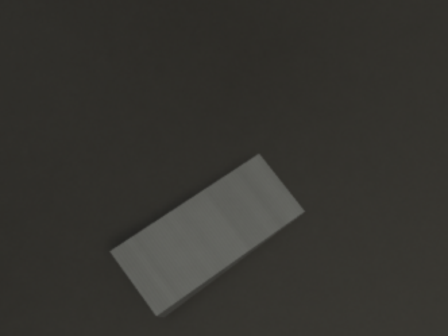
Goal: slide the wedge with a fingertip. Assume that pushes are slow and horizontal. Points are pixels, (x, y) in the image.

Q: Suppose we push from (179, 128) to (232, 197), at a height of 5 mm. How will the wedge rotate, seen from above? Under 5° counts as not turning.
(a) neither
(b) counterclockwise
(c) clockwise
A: c
